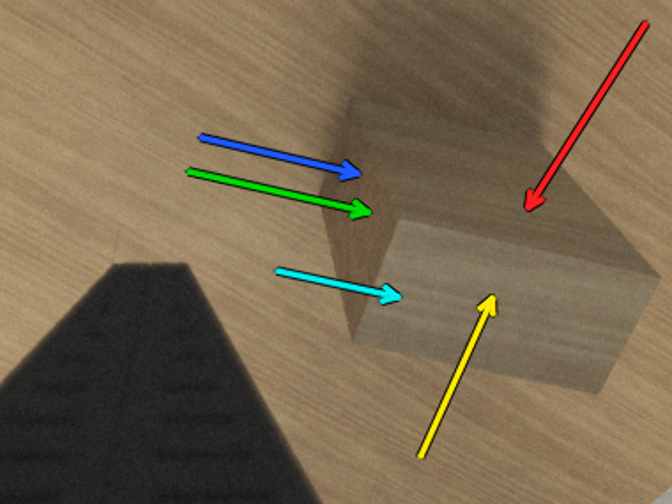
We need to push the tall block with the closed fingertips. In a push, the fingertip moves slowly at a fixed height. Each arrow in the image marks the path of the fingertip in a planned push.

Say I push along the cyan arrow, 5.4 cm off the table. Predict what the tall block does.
It slides, and turns counterclockwise by about 20° (seen from above).
